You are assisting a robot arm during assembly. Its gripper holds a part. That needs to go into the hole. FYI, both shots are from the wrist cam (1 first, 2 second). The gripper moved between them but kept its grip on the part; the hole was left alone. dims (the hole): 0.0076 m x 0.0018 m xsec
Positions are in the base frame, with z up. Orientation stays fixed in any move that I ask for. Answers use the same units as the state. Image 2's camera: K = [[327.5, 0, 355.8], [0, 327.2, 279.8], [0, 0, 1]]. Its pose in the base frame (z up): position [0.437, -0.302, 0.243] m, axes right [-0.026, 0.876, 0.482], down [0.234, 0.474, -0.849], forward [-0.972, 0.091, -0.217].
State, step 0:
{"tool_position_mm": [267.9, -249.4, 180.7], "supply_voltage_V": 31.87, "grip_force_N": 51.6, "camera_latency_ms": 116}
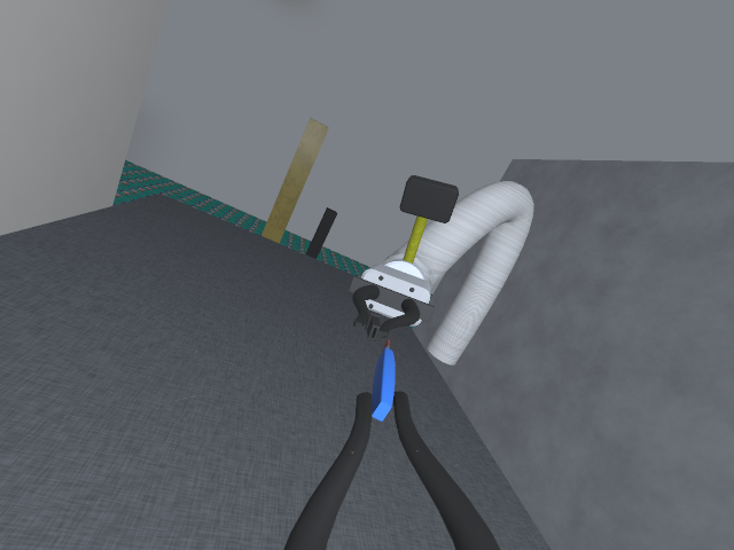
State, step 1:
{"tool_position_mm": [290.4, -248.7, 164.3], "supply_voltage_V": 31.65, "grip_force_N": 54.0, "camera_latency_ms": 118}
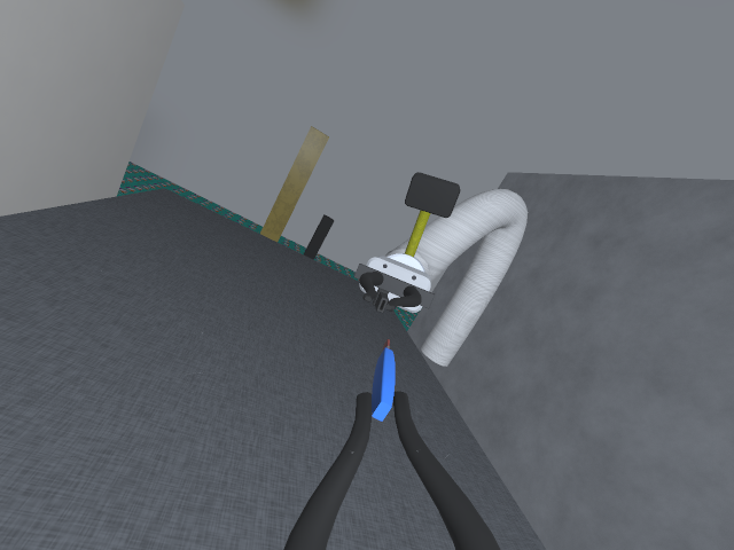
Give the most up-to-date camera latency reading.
118 ms
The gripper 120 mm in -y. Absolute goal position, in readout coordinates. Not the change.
[290.4, -368.7, 164.3]
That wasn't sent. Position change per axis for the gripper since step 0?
[22.5, 0.7, -16.4]
